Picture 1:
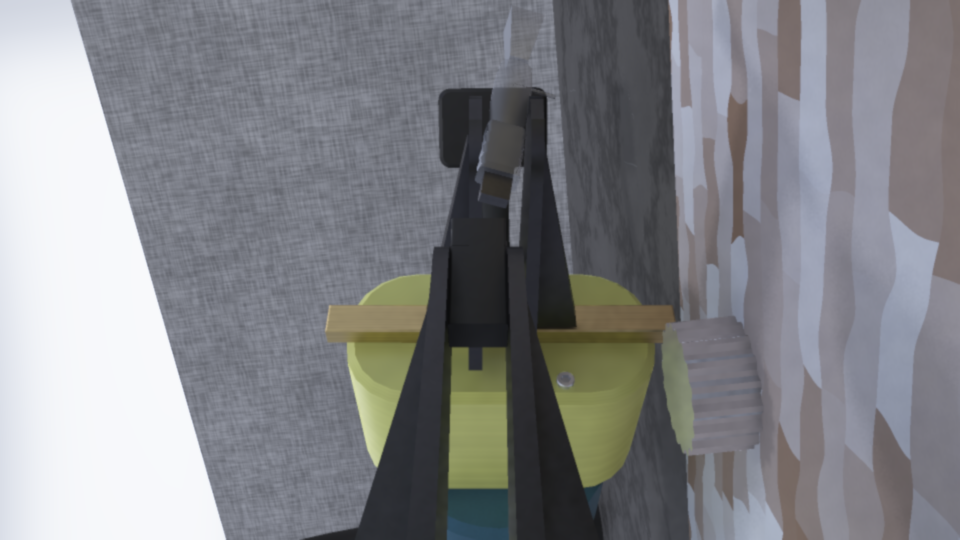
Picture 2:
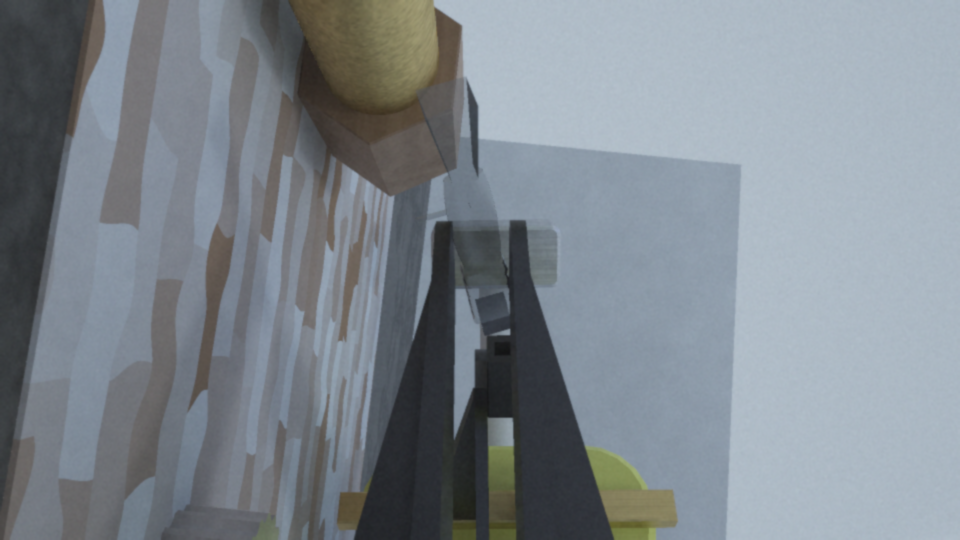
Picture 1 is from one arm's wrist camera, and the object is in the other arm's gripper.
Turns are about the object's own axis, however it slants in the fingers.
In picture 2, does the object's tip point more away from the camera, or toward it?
Away
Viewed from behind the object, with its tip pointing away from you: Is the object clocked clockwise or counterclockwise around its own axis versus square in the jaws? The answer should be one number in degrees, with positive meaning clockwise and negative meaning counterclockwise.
-14
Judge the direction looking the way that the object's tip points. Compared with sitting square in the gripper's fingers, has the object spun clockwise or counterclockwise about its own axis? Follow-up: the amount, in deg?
14 degrees counterclockwise
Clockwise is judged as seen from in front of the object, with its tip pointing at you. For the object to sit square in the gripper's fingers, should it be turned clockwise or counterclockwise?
Counterclockwise
